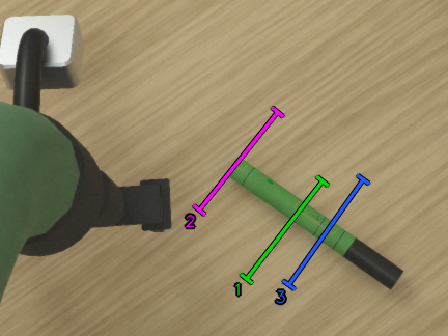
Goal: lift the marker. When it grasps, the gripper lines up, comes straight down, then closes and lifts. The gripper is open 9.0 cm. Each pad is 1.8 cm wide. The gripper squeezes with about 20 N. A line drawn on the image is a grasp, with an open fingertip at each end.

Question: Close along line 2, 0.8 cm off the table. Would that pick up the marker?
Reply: Yes
